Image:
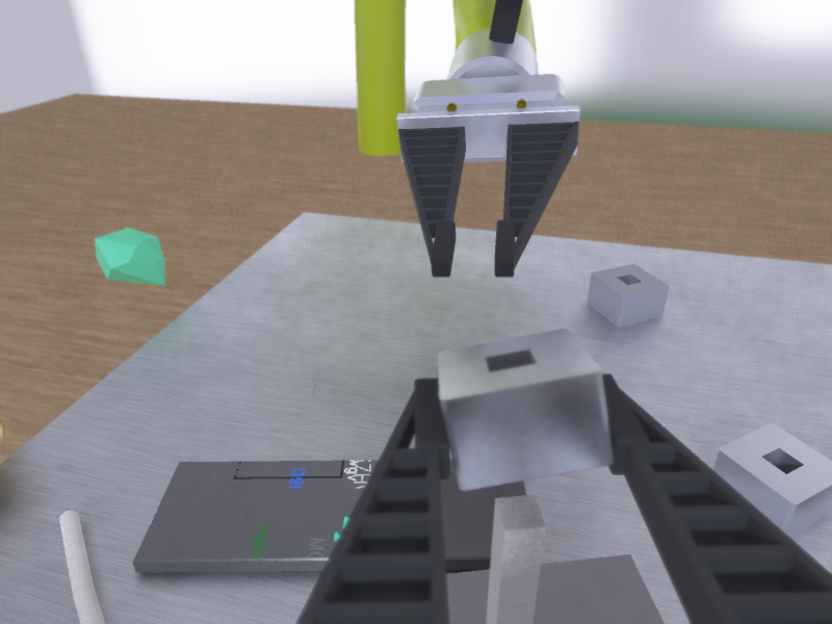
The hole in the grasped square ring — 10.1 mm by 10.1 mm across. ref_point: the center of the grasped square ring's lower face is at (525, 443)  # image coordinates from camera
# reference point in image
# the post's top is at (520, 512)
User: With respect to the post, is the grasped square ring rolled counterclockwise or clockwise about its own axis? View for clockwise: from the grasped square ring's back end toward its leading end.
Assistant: Clockwise
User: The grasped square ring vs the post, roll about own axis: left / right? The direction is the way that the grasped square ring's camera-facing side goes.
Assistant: Left
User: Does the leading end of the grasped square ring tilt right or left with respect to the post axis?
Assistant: Right
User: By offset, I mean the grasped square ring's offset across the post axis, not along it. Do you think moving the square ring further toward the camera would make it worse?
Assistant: No
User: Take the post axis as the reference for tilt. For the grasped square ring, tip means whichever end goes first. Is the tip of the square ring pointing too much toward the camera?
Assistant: Yes
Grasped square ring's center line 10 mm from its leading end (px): (517, 402)
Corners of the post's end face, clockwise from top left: (495, 498), (534, 494), (546, 526), (504, 530)
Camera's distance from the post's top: 15.3 cm
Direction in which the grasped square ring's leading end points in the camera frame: [0.20, 0.95, 0.23]
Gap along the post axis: 18.6 mm
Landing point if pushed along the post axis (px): (519, 502)
